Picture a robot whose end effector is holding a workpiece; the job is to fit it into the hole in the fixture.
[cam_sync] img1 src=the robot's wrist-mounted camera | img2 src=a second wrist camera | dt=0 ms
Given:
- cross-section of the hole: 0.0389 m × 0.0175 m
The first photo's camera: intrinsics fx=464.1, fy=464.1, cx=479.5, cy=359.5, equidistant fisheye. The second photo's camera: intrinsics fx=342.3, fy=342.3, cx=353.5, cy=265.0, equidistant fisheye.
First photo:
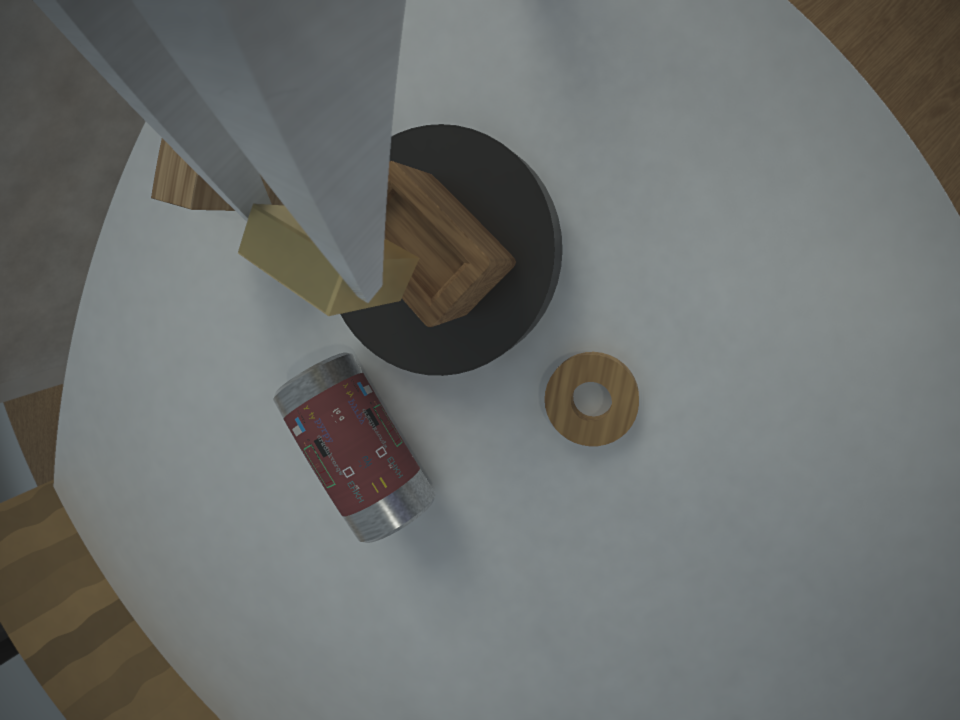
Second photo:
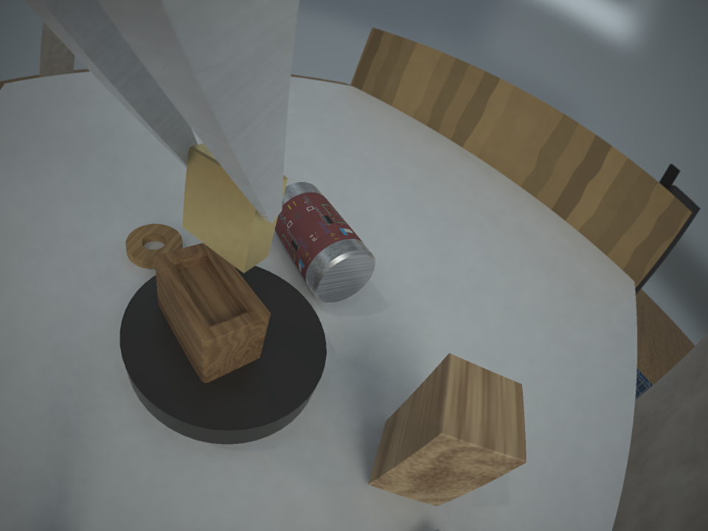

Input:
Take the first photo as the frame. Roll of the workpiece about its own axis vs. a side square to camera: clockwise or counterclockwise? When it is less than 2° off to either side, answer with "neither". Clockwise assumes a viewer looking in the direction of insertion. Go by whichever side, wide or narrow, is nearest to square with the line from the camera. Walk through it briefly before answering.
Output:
Across its leading end, its midline runs from (358, 271) to (373, 234)
Square to the camera, that would run from (366, 273) to (365, 232)
So it's rolled about 27° clockwise
Answer: clockwise
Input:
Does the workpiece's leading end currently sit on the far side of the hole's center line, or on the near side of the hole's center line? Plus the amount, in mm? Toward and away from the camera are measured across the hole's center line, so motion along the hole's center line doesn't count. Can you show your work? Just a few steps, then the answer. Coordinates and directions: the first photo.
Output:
The first photo: leading end at (365, 253), hole at (408, 242)
The second photo: leading end at (223, 242), hole at (208, 284)
Let g be the gap along the axis, d the offset away from the first photo's camera, and s the offset downward in the first photo
s ≈ 3.7 mm
In the first photo it looks 13.3 mm out along the axis: 0.47 g + 0.88 d - 0.02 s = 13.3
In the second photo it looks 16.9 mm out along the axis: 0.71 g - 0.21 d + 0.68 s = 16.9
Solving: g = 21.4 mm, d = 3.8 mm
Answer: far side, 3.8 mm
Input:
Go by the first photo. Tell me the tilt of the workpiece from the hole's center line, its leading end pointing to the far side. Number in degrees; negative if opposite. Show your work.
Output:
If it were straight, the workpiece would be seen about 33° from end-on
It's seen about 33° from end-on
Its rear end leans 33 - 33 = 0°
Answer: 0
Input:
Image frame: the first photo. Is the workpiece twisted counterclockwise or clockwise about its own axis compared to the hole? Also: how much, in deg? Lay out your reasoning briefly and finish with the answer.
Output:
Across its leading end, its midline runs from (358, 271) to (373, 234)
Matched to the hole, that would run from (354, 268) to (378, 237)
So it's rolled about 17° counterclockwise
Answer: counterclockwise, 17°
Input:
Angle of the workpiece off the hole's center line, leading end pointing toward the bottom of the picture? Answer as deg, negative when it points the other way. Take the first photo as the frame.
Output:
0
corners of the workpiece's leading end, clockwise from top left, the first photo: (334, 212), (417, 259), (400, 297), (320, 248)
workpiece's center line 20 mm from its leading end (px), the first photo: (326, 254)
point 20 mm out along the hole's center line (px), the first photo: (378, 241)
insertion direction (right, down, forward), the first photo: [0.33, -0.21, 0.92]
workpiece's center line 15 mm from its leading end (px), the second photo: (227, 211)
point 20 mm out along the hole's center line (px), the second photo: (211, 248)
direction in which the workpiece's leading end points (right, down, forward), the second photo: [-0.33, 0.74, 0.59]
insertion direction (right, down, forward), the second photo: [-0.33, 0.74, 0.59]
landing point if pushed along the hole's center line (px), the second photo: (219, 280)
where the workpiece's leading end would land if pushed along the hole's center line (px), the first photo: (399, 252)
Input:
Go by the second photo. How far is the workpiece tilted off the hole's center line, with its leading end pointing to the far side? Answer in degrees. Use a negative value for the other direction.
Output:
0
